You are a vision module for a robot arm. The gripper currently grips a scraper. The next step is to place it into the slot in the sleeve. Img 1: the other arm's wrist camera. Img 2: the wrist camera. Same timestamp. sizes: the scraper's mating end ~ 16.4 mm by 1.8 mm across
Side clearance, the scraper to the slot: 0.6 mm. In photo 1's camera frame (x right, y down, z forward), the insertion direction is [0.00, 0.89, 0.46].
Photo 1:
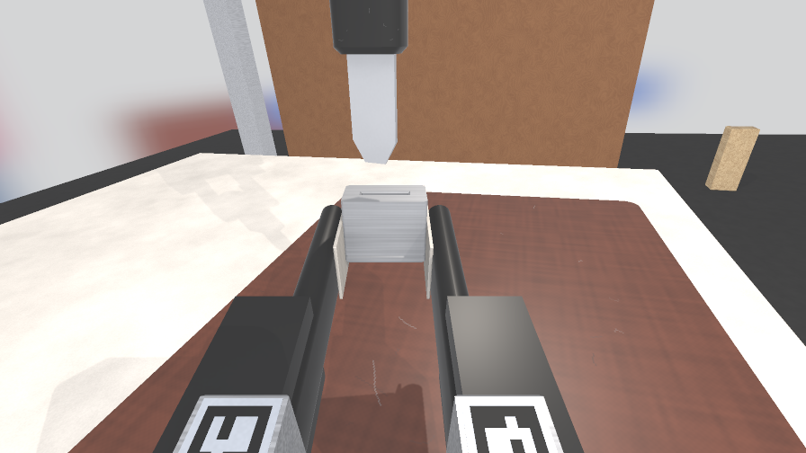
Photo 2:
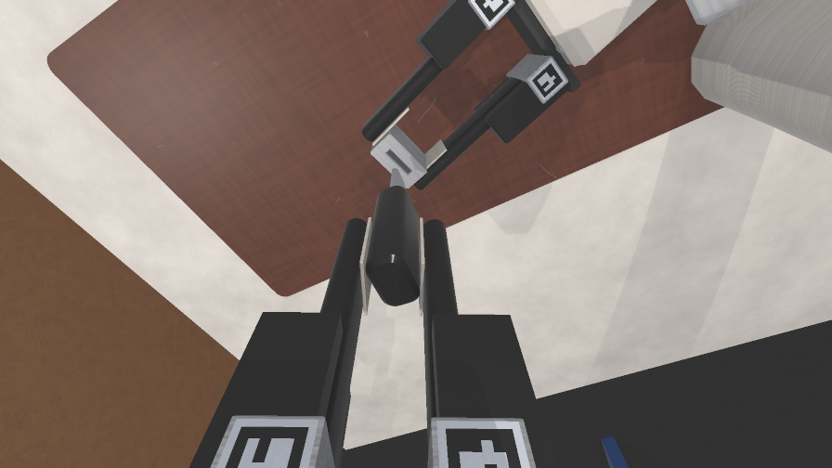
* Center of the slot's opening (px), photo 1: [384, 193]
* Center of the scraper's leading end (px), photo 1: [375, 162]
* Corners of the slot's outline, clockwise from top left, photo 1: [361, 191], [408, 191], [408, 194], [361, 194]
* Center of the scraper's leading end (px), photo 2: [400, 175]
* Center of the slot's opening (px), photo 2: [399, 162]
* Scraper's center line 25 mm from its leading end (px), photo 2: [398, 196]
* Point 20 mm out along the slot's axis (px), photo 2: [397, 176]
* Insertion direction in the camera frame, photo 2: [0.01, -0.54, 0.84]
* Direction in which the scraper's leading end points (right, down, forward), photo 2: [0.00, -0.55, 0.84]
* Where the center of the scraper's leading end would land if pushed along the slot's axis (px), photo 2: [400, 168]
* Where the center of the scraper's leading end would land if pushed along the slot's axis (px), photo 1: [376, 191]
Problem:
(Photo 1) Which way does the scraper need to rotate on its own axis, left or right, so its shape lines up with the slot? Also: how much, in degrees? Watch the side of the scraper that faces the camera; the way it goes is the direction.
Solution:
21° right
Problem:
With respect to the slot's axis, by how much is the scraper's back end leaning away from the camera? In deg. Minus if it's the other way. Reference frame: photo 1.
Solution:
0
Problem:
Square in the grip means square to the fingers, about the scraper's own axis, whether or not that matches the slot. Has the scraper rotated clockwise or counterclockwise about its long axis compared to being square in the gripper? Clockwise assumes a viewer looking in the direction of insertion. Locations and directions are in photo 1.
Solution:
Counterclockwise
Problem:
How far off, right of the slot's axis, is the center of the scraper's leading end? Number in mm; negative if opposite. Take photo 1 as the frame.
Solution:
-3
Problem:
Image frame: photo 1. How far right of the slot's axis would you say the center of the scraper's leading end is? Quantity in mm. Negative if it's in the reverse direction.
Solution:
-3
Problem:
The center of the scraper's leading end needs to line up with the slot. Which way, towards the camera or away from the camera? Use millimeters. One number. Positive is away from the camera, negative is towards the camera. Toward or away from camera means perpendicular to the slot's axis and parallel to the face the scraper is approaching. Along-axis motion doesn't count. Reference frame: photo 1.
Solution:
-2
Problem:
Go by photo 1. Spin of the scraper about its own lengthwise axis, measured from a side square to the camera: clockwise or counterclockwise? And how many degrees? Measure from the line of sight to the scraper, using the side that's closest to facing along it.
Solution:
25° clockwise
